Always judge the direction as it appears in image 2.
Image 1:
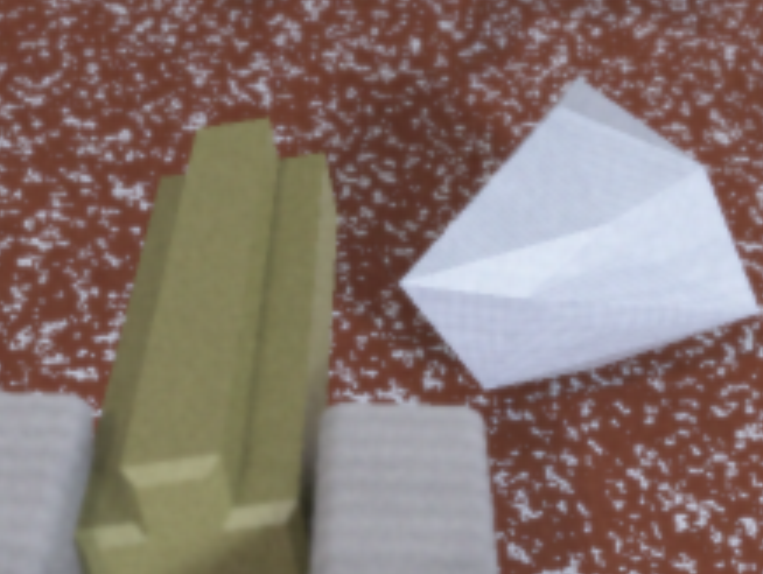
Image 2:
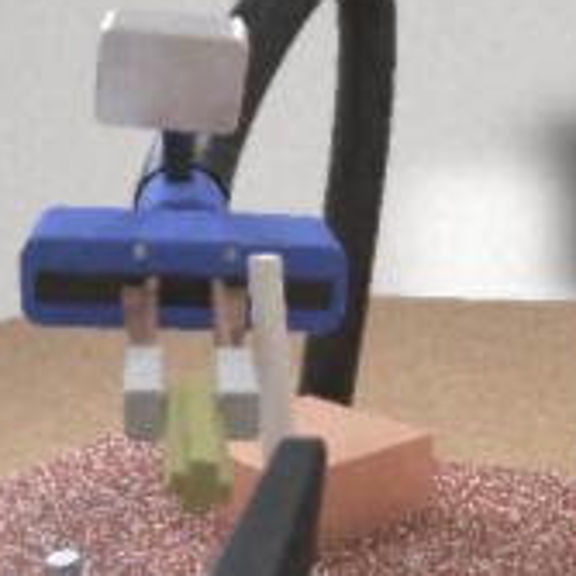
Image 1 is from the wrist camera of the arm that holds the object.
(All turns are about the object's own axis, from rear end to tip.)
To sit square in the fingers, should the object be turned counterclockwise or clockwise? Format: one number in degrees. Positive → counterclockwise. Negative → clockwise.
12
